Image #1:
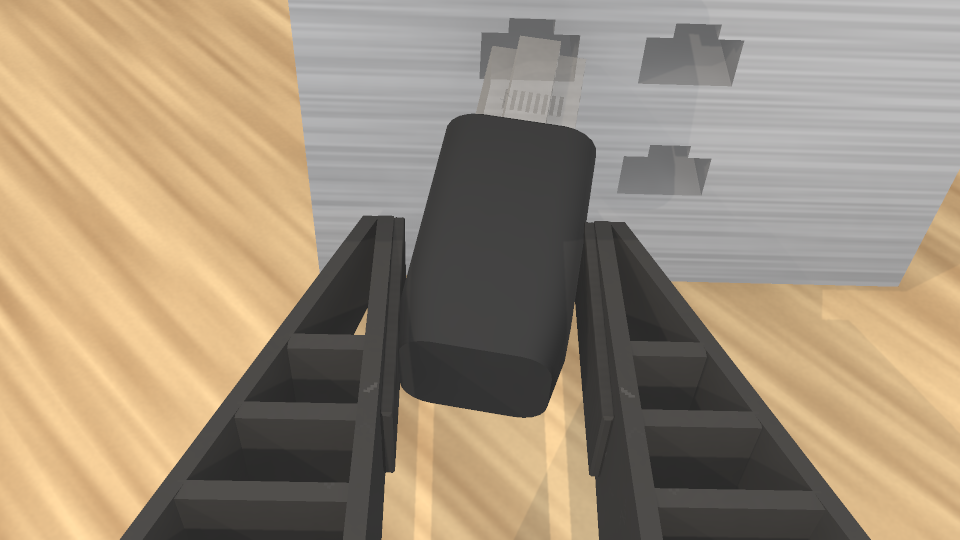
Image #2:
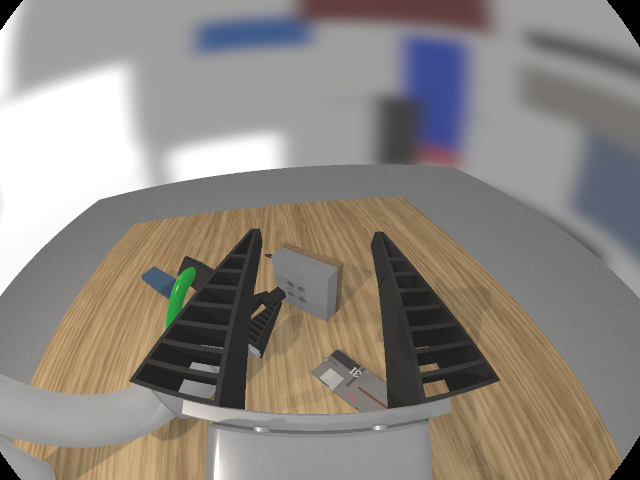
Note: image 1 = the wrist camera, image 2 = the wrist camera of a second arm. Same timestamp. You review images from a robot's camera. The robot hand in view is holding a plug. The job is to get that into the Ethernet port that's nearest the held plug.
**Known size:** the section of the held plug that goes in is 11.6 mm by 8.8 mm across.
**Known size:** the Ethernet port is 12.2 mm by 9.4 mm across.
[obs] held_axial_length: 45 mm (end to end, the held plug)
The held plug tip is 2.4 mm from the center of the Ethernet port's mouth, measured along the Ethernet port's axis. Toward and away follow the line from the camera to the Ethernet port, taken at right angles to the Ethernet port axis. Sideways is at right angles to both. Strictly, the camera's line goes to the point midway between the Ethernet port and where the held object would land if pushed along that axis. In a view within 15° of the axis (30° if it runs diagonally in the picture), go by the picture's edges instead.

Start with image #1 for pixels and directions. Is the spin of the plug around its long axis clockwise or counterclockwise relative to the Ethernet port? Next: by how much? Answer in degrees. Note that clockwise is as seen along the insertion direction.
0°

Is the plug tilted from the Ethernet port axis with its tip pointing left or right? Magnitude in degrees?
10° right

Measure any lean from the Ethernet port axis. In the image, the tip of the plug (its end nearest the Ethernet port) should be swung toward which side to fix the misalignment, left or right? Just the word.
left

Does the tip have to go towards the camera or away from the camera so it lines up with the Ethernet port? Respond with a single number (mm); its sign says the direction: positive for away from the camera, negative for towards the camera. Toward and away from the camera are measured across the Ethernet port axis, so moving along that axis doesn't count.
0

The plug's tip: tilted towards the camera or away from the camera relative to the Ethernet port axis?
Towards

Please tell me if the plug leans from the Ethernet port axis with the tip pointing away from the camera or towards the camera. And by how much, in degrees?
4° towards

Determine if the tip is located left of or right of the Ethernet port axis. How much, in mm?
1 mm right

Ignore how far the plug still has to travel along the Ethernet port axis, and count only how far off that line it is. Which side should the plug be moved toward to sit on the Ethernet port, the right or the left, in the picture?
left
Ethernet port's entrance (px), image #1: (528,57)
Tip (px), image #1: (537,71)
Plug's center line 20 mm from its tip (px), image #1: (513,190)
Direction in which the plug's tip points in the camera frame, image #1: [0.17, -0.79, 0.59]
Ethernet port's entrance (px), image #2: (290,284)
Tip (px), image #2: (289,286)
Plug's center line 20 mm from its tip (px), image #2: (279,293)
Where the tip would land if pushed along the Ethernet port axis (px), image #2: (290,285)
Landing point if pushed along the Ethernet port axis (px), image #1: (536,59)
